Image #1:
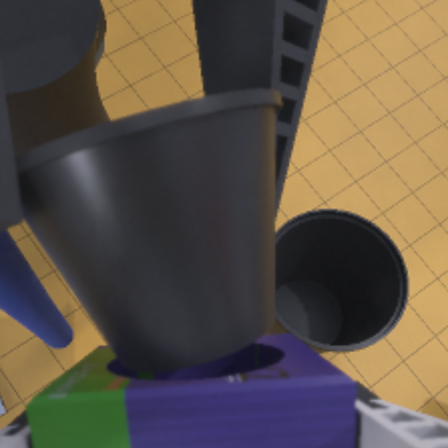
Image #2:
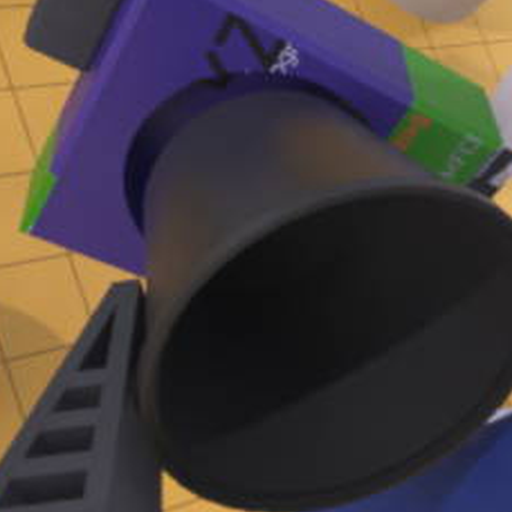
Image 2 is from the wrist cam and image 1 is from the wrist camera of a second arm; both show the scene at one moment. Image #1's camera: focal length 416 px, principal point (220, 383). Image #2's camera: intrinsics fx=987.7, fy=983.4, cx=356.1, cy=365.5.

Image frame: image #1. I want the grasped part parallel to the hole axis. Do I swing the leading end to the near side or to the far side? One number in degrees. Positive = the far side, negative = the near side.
-9

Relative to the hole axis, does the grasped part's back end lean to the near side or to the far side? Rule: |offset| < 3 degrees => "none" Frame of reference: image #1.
Near side

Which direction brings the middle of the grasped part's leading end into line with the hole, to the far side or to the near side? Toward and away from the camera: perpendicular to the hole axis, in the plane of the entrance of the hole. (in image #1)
Far side

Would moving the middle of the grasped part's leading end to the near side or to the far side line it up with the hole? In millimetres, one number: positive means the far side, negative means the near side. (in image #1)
+2.3
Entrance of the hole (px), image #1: (196, 357)
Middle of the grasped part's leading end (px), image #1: (196, 334)
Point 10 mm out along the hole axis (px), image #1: (193, 316)
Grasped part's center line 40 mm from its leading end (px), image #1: (139, 147)
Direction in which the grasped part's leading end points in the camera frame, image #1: [0.26, 0.87, 0.42]
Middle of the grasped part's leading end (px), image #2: (262, 199)
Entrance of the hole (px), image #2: (257, 190)
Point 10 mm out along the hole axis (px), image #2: (259, 227)
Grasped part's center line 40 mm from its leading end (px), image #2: (351, 365)
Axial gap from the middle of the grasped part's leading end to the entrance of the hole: 5.8 mm
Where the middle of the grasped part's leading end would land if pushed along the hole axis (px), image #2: (261, 178)
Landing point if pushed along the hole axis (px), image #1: (198, 358)
